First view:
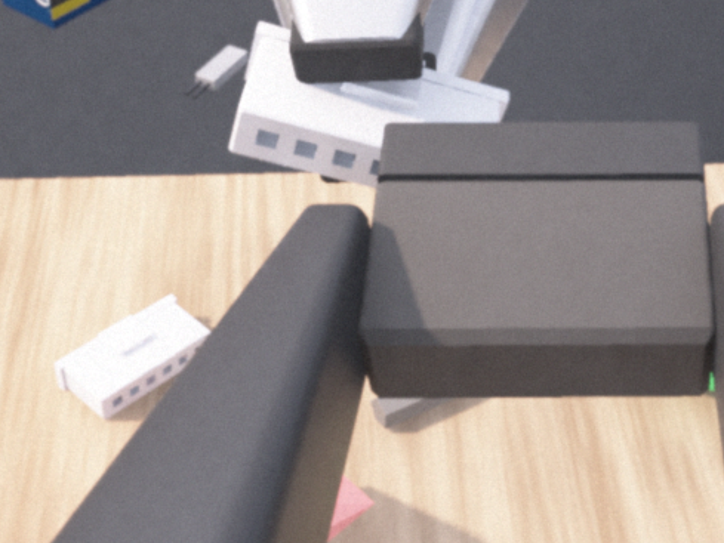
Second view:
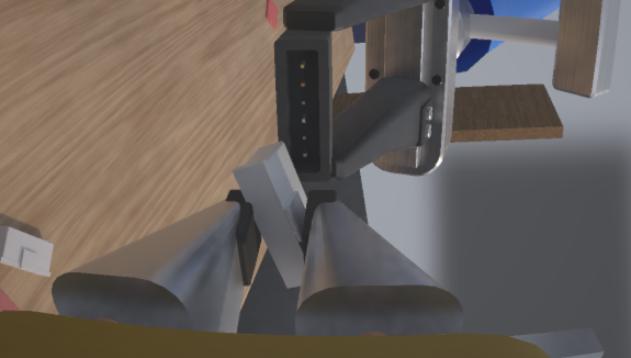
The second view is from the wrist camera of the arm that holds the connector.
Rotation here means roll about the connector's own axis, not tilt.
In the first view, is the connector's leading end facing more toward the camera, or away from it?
Toward

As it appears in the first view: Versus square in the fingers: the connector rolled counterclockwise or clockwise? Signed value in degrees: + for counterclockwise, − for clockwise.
-20

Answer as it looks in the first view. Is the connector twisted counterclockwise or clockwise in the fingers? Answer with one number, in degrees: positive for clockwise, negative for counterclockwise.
20
